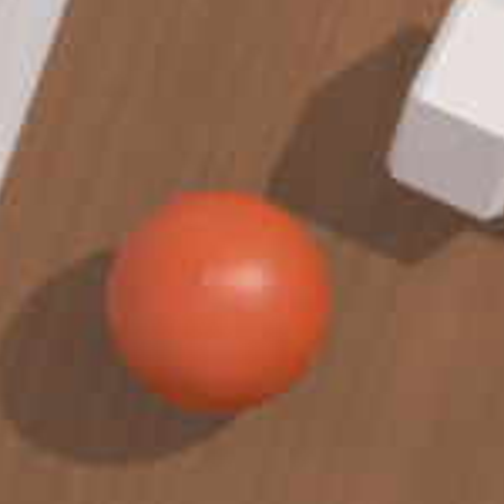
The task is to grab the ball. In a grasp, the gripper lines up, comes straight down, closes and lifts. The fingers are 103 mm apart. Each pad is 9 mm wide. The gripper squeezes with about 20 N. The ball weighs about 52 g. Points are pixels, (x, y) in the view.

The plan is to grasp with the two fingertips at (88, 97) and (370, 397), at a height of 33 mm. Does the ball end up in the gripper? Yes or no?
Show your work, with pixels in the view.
Way in: clear.
The fingers overlap it by 21 mm from their tips.
Width at the pads: 51 mm
Once gripped, the pads press on it about 20° from head-on.
Weight: about 52 g
Center of mass: (217, 301), 11 mm horizontally from the middle of where it's gripped
The pads can hold that.
Answer: Yes
